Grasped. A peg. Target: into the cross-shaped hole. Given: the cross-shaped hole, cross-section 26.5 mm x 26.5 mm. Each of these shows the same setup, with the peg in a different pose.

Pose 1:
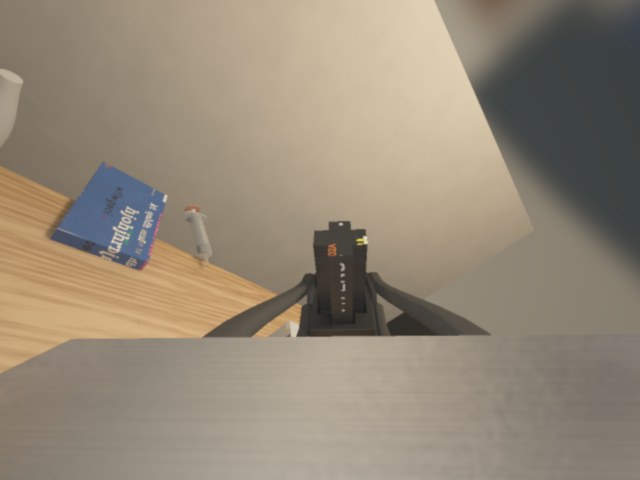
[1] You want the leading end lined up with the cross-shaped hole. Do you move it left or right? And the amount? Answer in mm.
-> 0 mm
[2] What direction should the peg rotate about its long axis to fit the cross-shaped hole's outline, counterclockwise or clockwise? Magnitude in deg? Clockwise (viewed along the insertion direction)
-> 0°
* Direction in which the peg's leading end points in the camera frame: [0.06, 0.76, 0.65]

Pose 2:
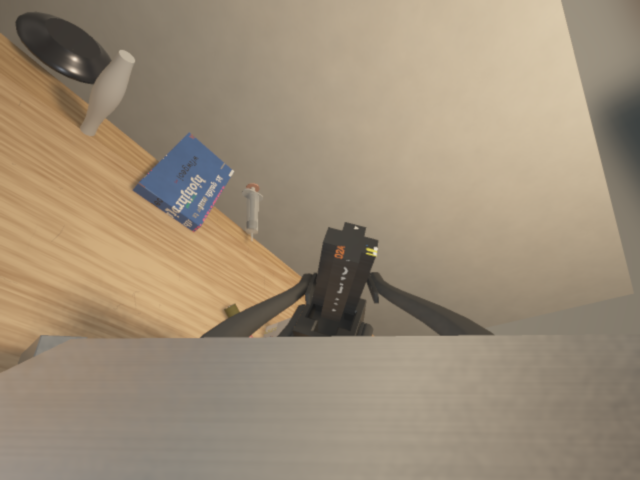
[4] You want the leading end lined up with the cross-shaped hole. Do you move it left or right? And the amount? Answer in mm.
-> Left, 2 mm
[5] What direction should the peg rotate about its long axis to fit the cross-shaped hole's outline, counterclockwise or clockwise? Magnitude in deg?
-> Clockwise, 7°
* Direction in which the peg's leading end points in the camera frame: [-0.12, 0.71, 0.70]

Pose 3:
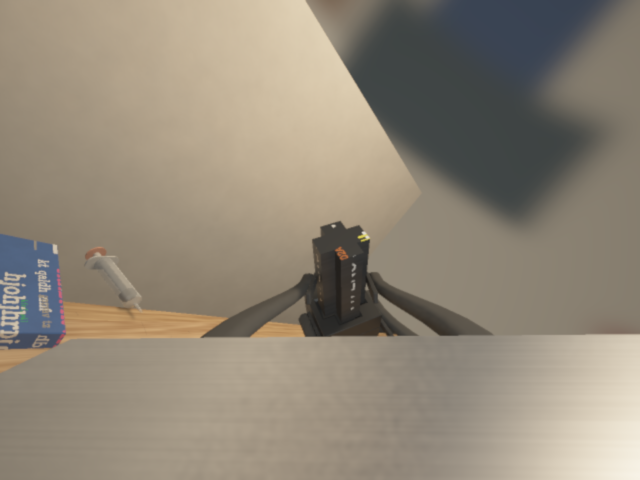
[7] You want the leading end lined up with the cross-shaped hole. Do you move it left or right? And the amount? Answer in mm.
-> 0 mm
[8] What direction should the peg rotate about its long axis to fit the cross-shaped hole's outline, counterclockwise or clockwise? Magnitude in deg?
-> 0°
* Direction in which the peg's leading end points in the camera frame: [0.05, 0.73, 0.68]

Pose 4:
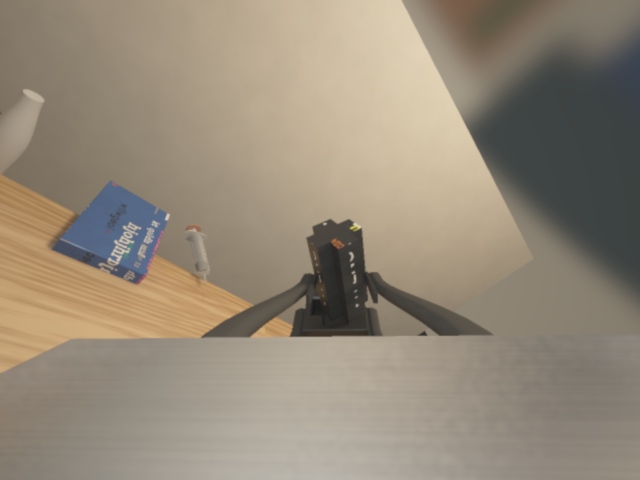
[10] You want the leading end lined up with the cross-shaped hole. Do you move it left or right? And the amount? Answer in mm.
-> Left, 6 mm
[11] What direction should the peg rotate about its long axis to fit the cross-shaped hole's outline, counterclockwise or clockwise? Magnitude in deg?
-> Clockwise, 32°
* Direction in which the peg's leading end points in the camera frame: [0.15, 0.82, 0.56]

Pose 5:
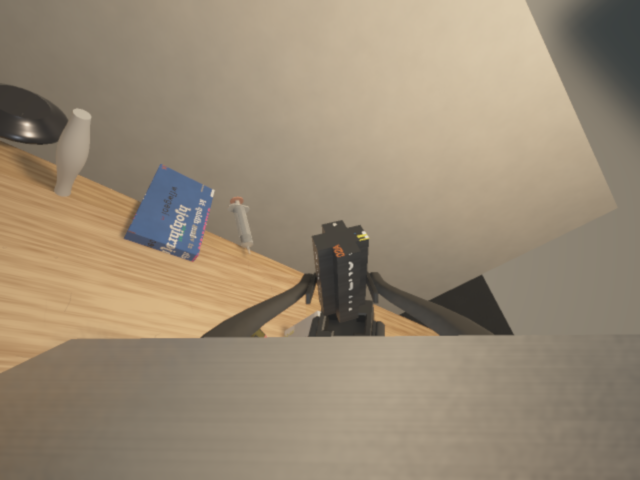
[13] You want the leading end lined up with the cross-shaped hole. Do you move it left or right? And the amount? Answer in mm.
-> Left, 1 mm
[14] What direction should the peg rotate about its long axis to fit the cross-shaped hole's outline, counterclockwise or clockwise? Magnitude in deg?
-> Clockwise, 27°
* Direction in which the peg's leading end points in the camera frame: [0.06, 0.76, 0.65]

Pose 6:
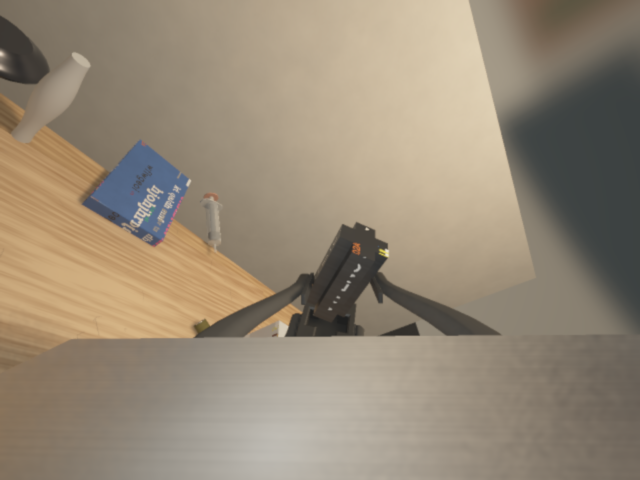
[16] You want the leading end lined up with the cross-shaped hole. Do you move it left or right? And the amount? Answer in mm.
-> Right, 3 mm
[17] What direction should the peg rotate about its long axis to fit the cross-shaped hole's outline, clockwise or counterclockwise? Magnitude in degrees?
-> 0°
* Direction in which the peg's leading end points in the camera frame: [-0.36, 0.71, 0.60]
